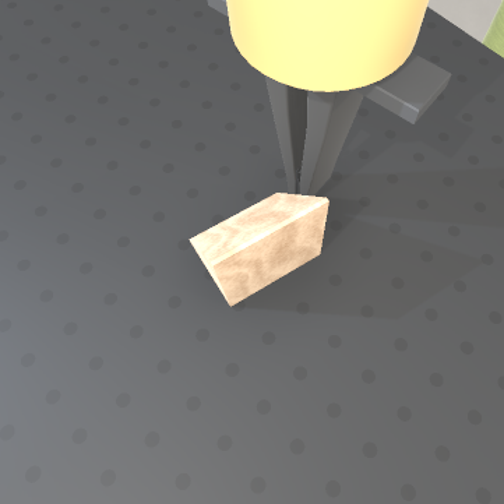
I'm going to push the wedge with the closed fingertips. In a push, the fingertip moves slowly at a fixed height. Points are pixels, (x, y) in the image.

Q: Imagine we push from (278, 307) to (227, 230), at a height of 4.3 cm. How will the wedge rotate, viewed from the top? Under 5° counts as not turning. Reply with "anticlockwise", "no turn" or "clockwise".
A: clockwise
